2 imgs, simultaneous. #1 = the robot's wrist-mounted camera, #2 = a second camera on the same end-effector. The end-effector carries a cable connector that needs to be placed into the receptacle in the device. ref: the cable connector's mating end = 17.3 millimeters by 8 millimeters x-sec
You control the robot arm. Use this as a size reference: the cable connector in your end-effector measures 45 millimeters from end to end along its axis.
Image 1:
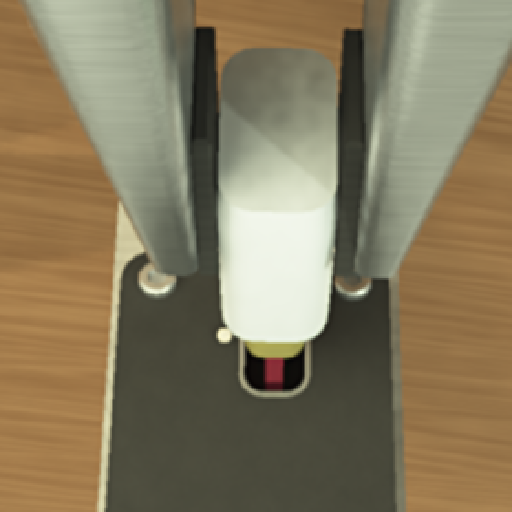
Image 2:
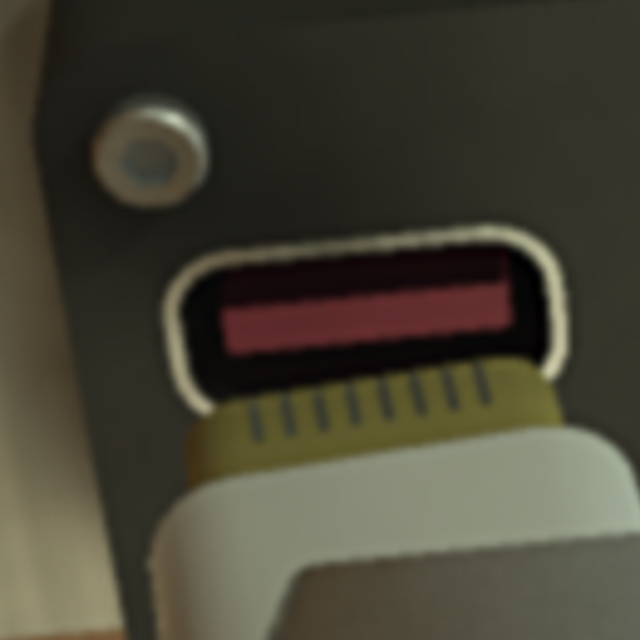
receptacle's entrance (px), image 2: (367, 327)
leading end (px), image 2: (374, 450)
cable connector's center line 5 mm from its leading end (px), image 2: (386, 508)
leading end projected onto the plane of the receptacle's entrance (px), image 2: (374, 326)
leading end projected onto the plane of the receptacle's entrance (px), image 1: (274, 338)
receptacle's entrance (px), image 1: (274, 336)
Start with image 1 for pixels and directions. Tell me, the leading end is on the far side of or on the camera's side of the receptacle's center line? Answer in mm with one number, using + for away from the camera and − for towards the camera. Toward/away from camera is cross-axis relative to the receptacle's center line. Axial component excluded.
-0.3
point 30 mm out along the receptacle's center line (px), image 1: (276, 217)
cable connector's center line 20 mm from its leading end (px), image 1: (276, 232)
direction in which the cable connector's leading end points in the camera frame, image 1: [-0.02, 0.35, 0.94]
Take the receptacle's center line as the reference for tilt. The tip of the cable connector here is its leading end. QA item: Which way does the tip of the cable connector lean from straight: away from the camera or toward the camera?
The tip leans 6.8° away from the camera.
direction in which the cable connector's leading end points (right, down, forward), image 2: [-0.17, -0.53, 0.83]
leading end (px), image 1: (275, 299)
